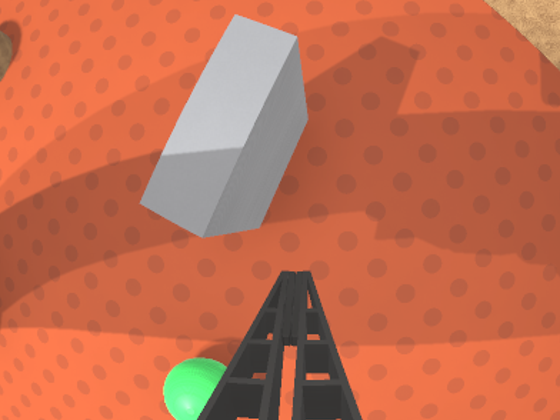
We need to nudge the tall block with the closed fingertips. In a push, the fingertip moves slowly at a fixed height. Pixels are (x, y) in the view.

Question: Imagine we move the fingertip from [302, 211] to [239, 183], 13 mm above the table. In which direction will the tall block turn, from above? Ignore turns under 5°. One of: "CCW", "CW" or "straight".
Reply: CW
